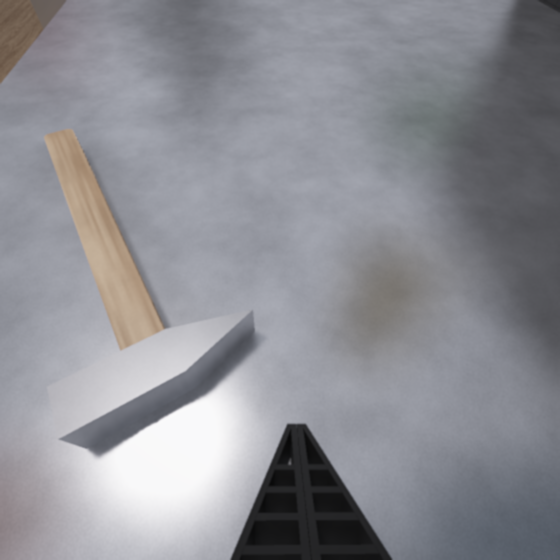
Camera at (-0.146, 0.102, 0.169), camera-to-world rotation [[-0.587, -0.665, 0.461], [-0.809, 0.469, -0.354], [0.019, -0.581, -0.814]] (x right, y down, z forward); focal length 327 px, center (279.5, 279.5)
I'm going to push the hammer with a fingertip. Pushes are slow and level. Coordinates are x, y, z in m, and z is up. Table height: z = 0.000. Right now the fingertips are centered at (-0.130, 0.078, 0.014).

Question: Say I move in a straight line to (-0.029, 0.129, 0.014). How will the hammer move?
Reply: It slides along with almost no turn.

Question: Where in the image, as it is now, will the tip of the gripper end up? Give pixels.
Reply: (100, 327)

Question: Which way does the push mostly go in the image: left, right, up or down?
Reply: left

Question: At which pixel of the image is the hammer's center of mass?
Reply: (141, 348)

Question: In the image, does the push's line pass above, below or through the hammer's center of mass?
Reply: Through it
